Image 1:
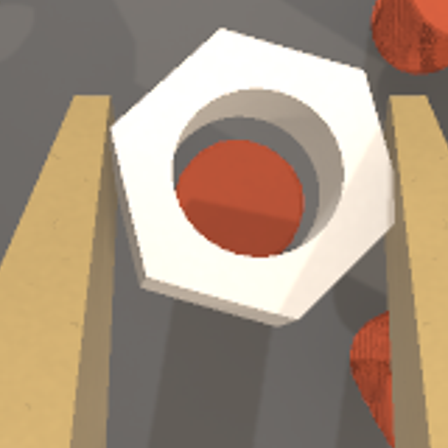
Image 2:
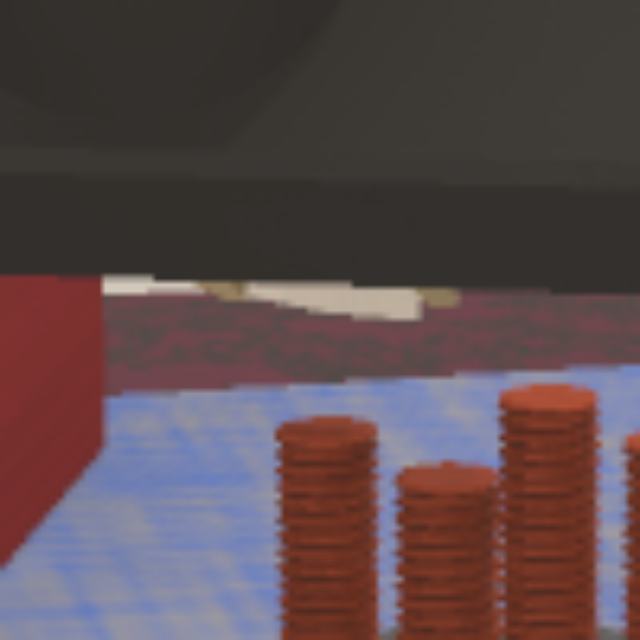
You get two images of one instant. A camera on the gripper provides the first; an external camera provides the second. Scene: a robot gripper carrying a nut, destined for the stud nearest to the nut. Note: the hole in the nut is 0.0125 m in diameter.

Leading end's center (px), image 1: (241, 192)
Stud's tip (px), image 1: (238, 204)
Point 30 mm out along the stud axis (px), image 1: (234, 210)
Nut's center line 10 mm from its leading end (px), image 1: (258, 172)
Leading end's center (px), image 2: (331, 304)
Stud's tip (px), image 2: (327, 427)
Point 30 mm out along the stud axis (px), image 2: (324, 165)
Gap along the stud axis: 14 mm
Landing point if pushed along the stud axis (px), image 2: (332, 425)
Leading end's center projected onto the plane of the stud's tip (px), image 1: (242, 192)
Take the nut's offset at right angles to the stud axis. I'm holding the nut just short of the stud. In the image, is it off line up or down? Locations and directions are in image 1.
up
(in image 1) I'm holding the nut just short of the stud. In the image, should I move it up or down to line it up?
down
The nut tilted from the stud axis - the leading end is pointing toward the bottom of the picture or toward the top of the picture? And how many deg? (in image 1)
8.8° down
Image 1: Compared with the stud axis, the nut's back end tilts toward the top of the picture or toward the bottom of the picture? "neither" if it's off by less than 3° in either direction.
Up
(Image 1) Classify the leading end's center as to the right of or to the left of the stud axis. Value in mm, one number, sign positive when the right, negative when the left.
0
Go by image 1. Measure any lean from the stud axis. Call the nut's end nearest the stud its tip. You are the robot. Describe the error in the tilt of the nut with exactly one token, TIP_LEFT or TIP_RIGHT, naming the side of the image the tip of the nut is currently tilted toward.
TIP_LEFT
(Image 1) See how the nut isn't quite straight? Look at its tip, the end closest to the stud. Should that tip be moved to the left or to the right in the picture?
Right
